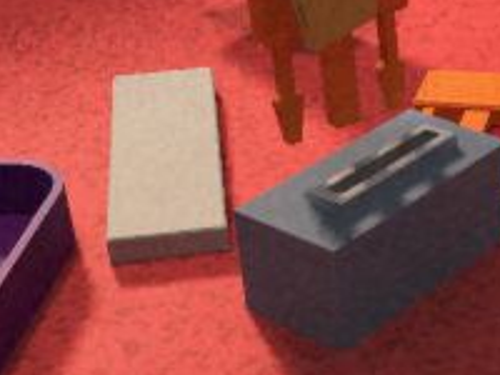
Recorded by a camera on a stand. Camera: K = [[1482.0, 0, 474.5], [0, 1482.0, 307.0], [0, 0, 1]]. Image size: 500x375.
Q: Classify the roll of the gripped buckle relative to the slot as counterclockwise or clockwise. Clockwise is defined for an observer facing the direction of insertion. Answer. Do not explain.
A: clockwise
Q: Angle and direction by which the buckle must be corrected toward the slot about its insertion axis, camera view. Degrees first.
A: 16° counterclockwise
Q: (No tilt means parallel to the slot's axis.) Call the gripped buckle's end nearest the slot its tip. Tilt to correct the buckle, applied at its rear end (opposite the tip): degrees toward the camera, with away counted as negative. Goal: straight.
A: 3°
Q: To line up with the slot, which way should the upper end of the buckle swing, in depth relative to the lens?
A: Toward the lens
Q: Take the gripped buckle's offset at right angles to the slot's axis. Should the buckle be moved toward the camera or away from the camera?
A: toward the camera
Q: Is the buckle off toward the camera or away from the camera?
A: away from the camera
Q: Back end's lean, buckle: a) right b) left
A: b
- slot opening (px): (384, 160)
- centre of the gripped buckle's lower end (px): (344, 123)
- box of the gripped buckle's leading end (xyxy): [282, 102, 404, 145]
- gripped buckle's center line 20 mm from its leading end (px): (335, 46)
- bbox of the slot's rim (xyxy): [324, 128, 441, 195]
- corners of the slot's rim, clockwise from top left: (324, 188), (425, 128), (441, 134), (340, 195)
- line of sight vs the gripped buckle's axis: 66°
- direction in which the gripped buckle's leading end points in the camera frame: [0.06, 0.85, 0.52]
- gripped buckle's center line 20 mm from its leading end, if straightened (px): (338, 48)
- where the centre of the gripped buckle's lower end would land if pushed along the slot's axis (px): (345, 139)
